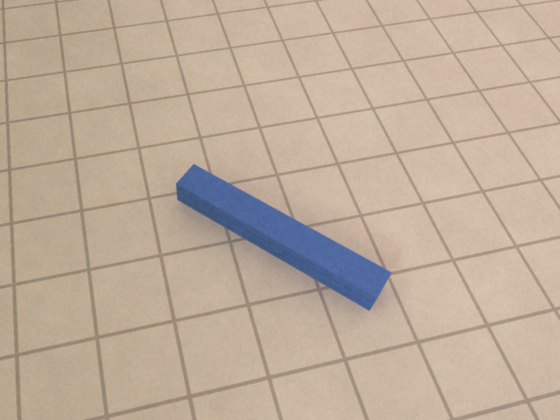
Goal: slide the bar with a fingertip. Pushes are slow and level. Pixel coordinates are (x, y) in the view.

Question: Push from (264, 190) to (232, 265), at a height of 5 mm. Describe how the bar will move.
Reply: It slides, and turns counterclockwise by about 40° (seen from above).

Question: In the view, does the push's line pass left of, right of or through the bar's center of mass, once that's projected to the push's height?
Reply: Left of it

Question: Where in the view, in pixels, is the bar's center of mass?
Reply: (277, 233)

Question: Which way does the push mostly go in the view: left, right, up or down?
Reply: down
